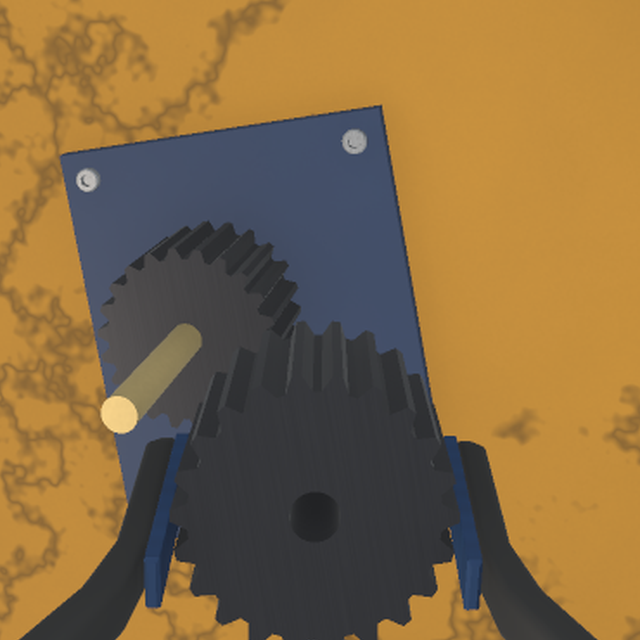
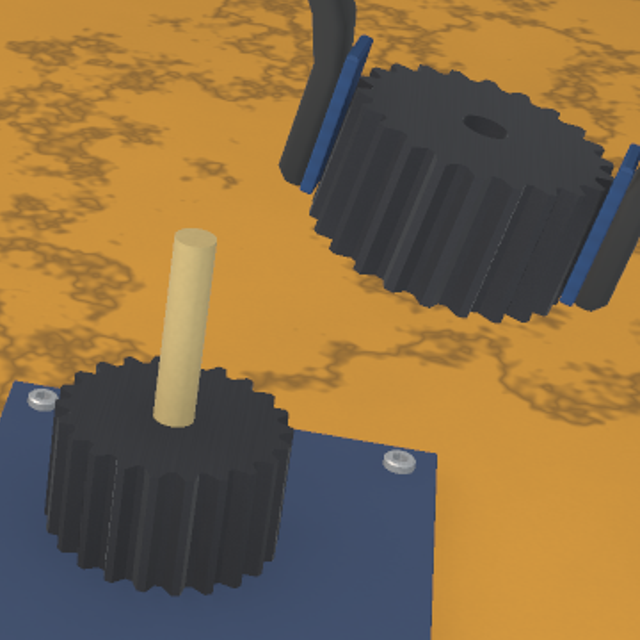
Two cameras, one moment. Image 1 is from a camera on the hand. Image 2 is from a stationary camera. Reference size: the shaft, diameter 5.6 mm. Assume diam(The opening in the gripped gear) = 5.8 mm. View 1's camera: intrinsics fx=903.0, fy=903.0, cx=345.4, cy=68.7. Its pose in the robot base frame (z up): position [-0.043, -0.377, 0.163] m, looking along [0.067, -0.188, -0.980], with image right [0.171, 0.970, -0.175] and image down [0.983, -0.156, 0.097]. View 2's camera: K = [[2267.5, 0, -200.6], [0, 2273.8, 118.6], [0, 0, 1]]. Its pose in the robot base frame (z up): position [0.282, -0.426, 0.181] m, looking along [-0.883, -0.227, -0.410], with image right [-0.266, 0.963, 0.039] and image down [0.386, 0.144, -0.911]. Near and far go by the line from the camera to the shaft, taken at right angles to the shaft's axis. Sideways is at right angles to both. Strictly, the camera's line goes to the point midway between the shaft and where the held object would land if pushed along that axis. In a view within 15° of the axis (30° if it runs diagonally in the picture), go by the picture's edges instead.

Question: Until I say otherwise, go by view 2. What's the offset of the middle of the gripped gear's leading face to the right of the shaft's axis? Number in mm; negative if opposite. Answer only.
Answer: 29.9

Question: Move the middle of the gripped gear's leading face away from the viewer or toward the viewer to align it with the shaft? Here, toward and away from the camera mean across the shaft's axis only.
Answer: Away

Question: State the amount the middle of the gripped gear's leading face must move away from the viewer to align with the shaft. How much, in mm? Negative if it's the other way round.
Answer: 3.8

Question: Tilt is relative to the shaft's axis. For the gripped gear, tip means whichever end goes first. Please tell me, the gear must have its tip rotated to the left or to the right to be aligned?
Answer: To the right.

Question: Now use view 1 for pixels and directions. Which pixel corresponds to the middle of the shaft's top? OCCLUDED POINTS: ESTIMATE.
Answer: (119, 414)

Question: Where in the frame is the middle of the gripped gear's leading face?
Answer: (316, 441)

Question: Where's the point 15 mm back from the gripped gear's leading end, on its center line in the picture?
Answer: (315, 502)

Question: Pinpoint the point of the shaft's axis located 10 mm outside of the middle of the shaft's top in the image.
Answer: (87, 450)

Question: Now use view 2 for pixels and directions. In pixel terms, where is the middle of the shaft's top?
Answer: (195, 237)

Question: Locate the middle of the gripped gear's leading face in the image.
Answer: (433, 250)

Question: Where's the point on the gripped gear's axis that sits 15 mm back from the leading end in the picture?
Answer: (476, 148)

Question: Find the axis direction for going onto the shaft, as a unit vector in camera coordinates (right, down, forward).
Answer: [-0.04, 0.91, 0.41]

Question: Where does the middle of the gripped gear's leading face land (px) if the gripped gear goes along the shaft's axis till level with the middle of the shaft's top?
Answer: (426, 286)

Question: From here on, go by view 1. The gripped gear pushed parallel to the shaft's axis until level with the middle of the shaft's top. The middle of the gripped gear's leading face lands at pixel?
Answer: (324, 422)

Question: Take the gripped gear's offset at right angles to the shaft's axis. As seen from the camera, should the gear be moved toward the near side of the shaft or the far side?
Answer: far

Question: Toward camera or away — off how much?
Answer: 17.3 mm toward the camera.

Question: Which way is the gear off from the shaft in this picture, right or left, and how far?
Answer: Right, 24.6 mm

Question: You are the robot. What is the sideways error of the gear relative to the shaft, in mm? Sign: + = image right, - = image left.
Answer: +24.6 mm
